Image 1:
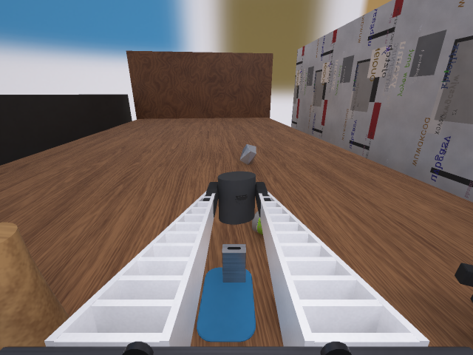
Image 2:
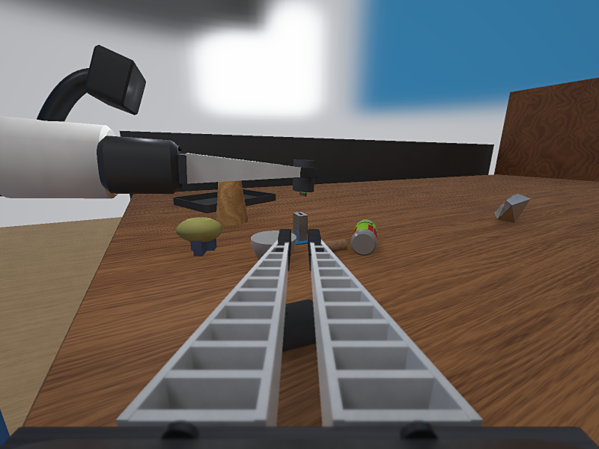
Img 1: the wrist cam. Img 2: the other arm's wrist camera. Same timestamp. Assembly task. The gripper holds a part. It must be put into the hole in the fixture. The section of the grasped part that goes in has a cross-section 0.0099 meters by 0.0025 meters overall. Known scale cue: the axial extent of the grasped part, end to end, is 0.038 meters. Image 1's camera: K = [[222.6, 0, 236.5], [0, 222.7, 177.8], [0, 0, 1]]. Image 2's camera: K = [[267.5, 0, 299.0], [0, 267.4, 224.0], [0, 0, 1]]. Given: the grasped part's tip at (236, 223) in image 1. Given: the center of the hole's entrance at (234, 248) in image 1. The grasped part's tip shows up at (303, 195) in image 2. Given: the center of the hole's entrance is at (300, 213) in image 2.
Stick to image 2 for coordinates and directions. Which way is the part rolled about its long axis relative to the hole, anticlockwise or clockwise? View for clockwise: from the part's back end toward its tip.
Anticlockwise
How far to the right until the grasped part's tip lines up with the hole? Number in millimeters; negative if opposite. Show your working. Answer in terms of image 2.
Tip at (303, 195), hole at (300, 213)
Gap along the axis ≈ 20.5 mm
Pushed straight in, it lands at (302, 214)
Its miss has a component of 2.4 px to the right
Scale that way ≈ 0.9 px/mm
Offset = 2.4 / 0.9 = 2.7 mm
So: -2.7
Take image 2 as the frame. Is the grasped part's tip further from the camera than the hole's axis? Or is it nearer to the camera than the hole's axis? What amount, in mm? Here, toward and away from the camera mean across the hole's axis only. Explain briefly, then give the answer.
Image 2: tip at (303, 195), hole at (300, 213)
Image 1: tip at (236, 223), hole at (234, 248)
Let g be the gap along the axis, d the offset away from image 2's camera, and s the offset to the right in image 2
s ≈ 2.6 mm
In image 2 it looks 19.7 mm out along the axis: 0.97 g + 0.22 d = 19.7
In image 1 it looks 2.2 mm across the axis (right is positive): -0.92 d + 0.39 s = 2.2
Solving: g = 20.6 mm, d = -1.3 mm
So: Nearer, 1.3 mm
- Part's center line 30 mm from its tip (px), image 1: (236, 186)
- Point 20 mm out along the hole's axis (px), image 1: (234, 225)
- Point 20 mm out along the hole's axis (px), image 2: (300, 195)
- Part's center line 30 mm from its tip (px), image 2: (304, 167)
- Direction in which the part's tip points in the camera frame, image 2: [-0.03, 0.97, 0.25]
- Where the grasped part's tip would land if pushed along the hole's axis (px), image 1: (236, 246)
